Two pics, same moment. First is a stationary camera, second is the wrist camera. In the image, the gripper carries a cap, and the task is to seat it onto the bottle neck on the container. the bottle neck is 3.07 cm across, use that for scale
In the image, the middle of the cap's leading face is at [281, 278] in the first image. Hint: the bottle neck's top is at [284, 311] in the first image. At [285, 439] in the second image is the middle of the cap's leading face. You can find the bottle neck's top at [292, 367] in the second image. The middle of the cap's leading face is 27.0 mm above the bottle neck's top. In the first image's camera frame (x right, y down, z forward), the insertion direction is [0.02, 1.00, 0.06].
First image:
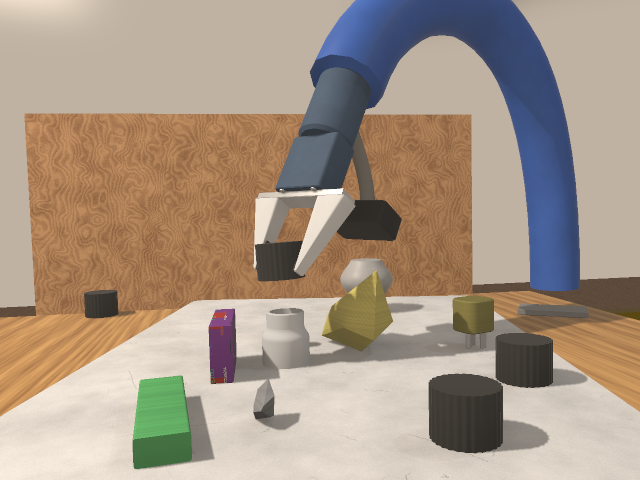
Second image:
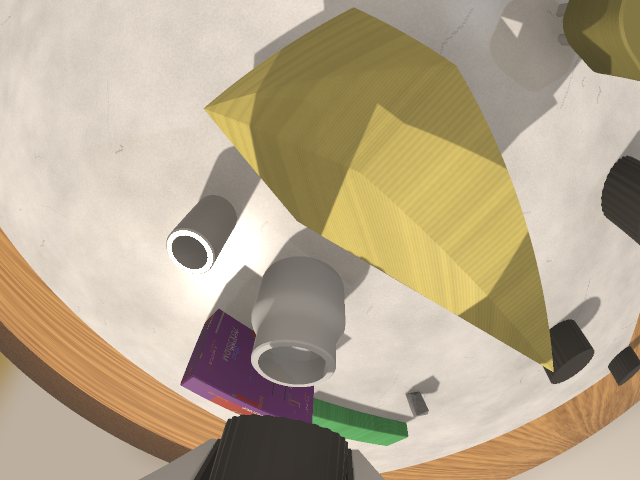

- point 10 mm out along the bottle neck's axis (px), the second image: [290, 391]
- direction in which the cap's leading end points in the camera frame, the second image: [0.09, -0.52, 0.85]
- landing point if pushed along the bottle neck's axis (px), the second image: [293, 371]
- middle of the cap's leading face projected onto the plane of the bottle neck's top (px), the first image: [282, 311]

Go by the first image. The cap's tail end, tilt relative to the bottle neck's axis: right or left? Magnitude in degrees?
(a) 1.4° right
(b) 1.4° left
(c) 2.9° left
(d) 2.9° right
c

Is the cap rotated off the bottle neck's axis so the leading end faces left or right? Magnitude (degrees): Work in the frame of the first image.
right, 2.9°

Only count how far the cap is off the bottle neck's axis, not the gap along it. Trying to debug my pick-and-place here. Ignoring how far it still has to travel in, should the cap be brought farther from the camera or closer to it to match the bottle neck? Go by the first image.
Farther

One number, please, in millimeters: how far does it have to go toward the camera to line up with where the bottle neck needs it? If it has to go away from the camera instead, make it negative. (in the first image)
-1.9 mm
